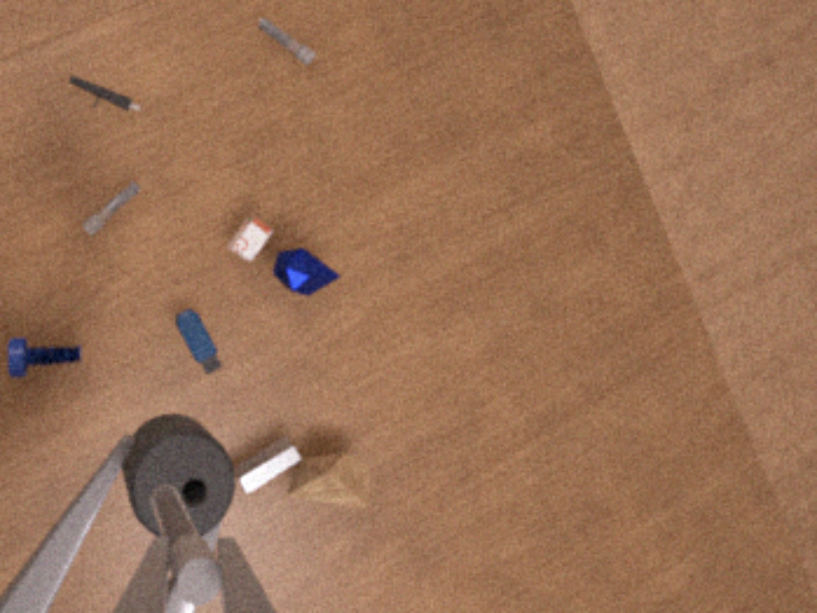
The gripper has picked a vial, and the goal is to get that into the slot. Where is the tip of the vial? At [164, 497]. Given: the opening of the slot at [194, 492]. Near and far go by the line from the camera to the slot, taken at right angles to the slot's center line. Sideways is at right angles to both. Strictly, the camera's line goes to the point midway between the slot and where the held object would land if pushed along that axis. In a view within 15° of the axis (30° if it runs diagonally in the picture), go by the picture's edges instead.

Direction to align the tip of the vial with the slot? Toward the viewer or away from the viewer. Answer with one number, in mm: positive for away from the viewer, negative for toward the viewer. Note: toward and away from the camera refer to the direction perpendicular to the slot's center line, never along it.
22

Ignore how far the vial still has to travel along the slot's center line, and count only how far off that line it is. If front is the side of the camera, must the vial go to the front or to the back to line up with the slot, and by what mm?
To the back, 22 mm.

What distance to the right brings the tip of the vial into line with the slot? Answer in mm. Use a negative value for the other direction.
11

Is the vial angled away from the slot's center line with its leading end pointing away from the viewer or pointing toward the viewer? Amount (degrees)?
Toward, 5°
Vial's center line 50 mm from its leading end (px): [195, 570]
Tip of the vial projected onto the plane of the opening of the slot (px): [148, 462]
